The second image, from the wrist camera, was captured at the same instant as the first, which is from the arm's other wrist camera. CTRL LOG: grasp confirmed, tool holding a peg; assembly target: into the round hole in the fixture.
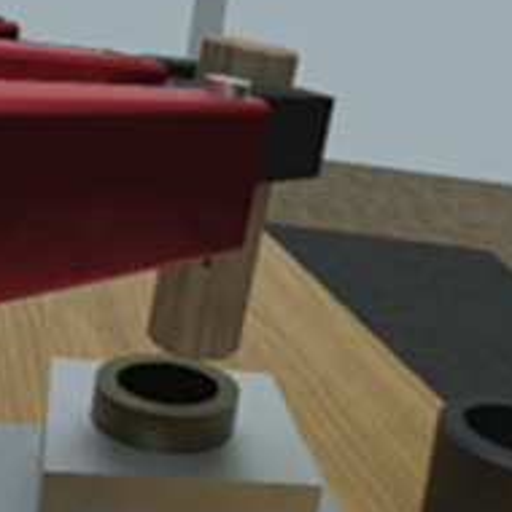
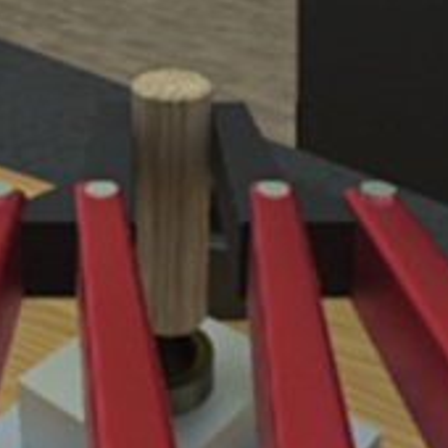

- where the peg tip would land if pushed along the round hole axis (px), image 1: [185, 387]
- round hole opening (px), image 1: [168, 382]
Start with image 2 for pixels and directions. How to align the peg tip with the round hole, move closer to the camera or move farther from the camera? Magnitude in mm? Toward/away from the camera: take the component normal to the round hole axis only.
closer, 1.0 mm
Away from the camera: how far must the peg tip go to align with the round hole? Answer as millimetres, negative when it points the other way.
-1.0
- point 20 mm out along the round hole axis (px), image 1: [186, 260]
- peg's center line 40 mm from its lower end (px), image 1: [241, 93]
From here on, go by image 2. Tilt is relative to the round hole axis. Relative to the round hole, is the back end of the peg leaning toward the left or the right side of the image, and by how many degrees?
Toward the right side, 2.2 degrees
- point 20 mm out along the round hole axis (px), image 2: [152, 260]
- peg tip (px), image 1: [191, 342]
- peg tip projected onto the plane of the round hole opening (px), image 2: [169, 347]
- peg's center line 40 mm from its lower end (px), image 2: [171, 122]
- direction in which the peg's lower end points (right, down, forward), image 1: [-0.20, 0.97, 0.11]
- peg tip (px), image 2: [168, 314]
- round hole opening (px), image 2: [155, 351]
